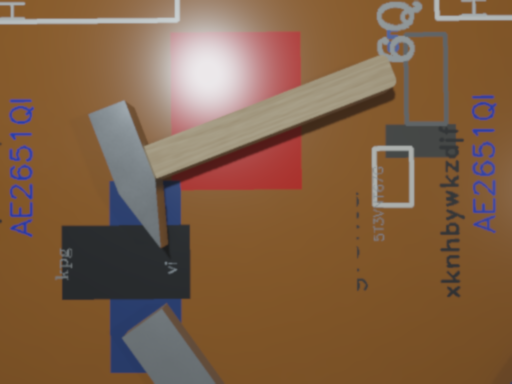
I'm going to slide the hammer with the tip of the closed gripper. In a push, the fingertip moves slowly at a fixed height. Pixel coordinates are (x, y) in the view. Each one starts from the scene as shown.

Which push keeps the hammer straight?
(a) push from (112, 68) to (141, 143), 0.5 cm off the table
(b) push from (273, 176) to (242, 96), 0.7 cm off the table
(a)

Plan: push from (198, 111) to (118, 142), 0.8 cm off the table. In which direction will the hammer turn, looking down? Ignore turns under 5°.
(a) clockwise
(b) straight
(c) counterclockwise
c

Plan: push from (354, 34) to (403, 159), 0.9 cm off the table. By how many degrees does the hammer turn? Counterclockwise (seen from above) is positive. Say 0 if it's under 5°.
-25

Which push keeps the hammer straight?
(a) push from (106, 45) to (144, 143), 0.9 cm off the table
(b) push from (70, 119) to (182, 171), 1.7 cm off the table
(a)

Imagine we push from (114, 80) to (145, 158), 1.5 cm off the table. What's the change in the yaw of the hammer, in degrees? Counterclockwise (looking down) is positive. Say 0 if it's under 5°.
0

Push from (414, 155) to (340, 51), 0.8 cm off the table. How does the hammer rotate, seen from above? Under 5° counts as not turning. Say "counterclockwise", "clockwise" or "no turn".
counterclockwise

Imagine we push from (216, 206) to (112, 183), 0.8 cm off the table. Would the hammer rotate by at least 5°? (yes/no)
yes

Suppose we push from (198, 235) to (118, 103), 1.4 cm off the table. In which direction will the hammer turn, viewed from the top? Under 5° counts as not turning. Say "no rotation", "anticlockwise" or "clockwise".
anticlockwise

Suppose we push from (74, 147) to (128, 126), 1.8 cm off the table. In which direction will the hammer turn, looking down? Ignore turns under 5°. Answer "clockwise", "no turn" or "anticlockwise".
clockwise

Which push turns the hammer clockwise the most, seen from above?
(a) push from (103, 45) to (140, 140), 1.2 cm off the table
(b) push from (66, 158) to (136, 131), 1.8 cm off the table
(b)
